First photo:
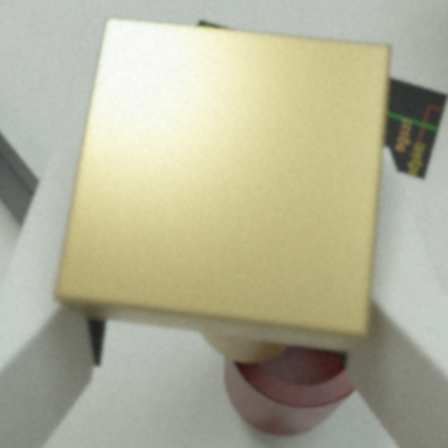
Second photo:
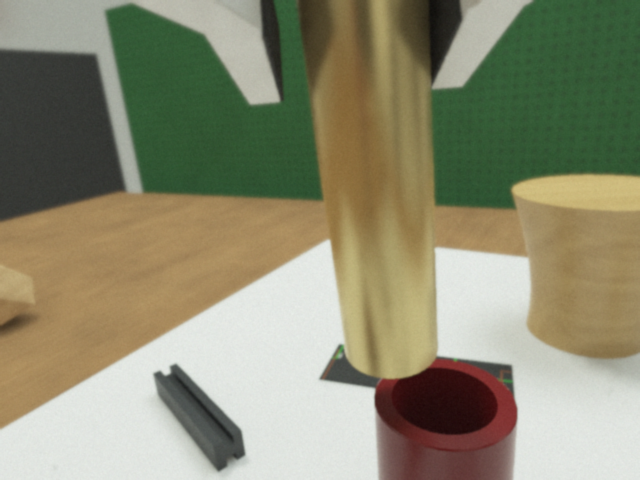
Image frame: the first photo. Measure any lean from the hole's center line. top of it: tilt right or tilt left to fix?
right
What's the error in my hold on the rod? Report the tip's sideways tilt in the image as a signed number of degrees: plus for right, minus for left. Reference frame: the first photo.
3°
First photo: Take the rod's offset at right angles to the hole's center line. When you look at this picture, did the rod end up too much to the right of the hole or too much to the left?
left
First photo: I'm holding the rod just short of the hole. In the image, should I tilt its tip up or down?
Down
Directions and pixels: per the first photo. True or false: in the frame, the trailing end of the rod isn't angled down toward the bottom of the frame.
False
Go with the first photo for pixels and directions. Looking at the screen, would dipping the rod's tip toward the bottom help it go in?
Yes
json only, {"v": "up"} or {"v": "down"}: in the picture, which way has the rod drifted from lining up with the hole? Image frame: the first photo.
{"v": "up"}
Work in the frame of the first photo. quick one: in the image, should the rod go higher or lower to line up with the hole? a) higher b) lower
b
